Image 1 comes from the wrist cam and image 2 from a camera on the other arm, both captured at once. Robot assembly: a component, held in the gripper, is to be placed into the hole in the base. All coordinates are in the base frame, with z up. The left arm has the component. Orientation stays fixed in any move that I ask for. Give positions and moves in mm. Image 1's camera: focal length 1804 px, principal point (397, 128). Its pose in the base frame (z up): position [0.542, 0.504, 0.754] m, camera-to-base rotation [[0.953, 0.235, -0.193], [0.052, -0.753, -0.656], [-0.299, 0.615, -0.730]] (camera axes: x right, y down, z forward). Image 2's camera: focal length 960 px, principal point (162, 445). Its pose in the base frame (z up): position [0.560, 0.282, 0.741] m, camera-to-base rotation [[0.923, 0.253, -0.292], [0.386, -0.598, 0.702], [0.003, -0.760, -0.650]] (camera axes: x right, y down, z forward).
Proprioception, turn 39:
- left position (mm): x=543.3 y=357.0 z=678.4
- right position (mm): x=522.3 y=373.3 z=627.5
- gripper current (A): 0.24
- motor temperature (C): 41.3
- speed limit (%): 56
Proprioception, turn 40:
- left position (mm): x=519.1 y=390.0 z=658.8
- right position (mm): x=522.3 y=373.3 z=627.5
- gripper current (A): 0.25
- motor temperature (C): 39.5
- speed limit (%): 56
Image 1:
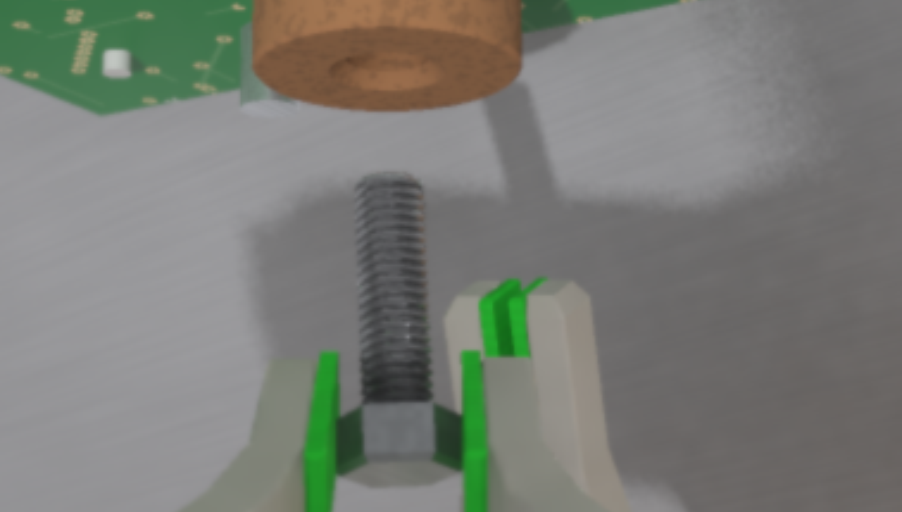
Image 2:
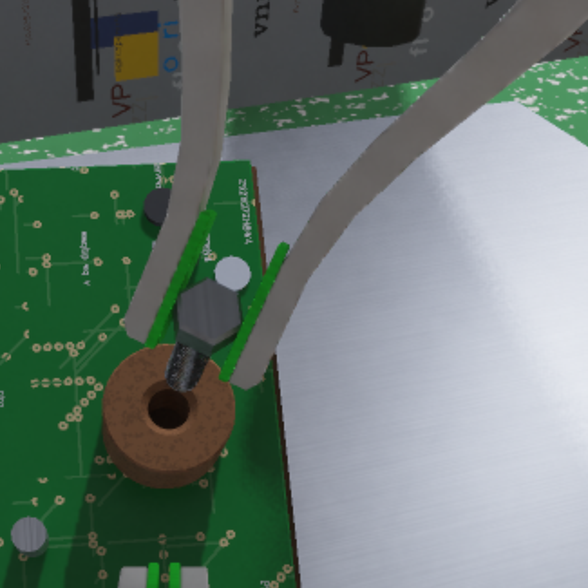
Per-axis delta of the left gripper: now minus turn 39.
x=-24.2 y=33.0 z=-19.6
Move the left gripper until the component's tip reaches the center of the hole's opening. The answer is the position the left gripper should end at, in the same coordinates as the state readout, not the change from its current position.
x=515.6 y=393.4 z=648.7
